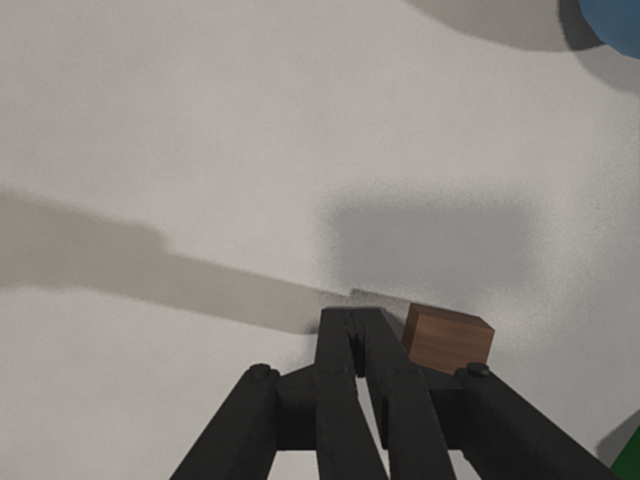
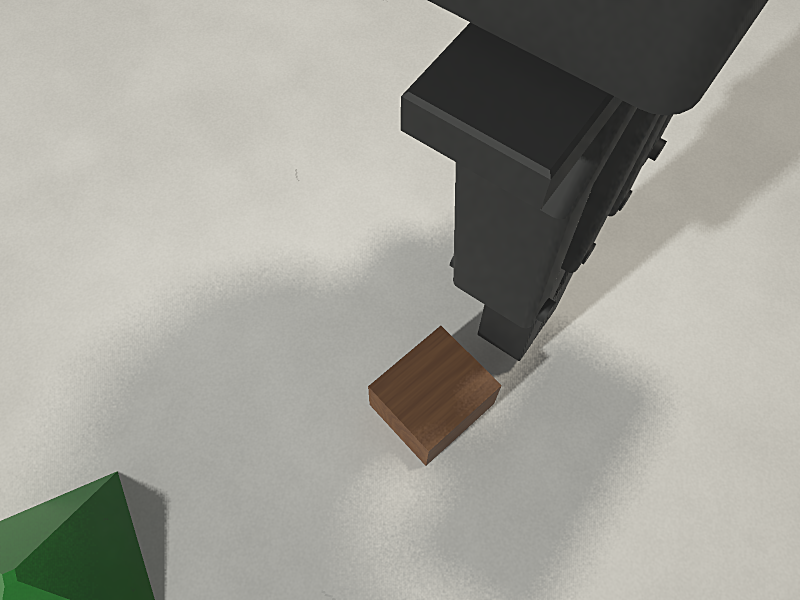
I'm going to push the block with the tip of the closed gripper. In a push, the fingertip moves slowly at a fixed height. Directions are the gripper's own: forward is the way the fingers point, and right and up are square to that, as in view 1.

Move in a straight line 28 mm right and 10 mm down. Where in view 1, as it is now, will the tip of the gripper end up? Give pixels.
(436, 357)

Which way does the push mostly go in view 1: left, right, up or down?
right

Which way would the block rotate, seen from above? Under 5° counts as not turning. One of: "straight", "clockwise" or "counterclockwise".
counterclockwise

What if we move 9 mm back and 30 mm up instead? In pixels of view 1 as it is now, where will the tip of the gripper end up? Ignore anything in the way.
(353, 239)
